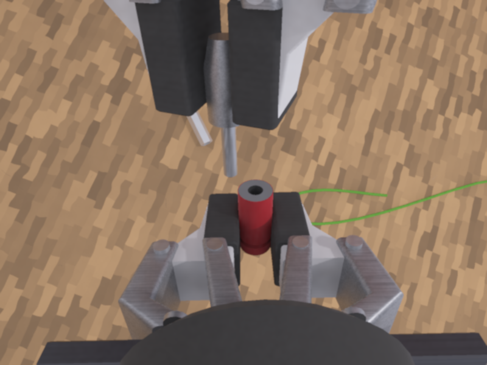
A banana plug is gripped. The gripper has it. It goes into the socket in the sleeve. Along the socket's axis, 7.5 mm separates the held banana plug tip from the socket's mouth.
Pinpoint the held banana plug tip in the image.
(230, 174)
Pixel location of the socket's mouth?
(255, 190)
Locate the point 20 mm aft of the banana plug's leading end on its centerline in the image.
(227, 111)
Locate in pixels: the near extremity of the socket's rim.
(255, 195)
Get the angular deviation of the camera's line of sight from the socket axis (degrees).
51
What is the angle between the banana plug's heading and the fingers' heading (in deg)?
0
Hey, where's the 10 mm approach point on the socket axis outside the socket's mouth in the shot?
(255, 163)
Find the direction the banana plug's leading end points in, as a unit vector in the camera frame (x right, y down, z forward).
[0.02, 0.79, 0.61]
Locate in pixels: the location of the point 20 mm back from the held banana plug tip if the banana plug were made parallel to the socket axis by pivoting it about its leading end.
(227, 111)
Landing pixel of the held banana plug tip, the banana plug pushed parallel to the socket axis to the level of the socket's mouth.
(231, 194)
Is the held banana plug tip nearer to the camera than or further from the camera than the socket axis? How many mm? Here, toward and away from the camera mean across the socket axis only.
1.7 mm nearer
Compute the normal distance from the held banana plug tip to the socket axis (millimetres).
7.5
